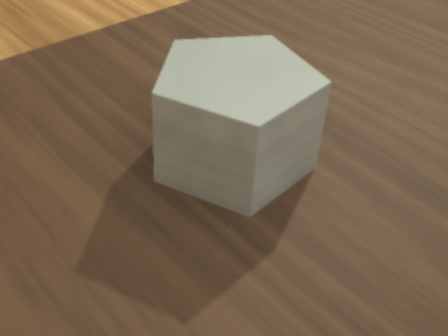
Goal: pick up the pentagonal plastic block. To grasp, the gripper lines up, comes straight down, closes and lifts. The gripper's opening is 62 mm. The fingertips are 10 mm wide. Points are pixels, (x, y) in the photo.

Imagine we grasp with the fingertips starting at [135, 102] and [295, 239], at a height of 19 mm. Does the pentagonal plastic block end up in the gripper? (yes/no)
no
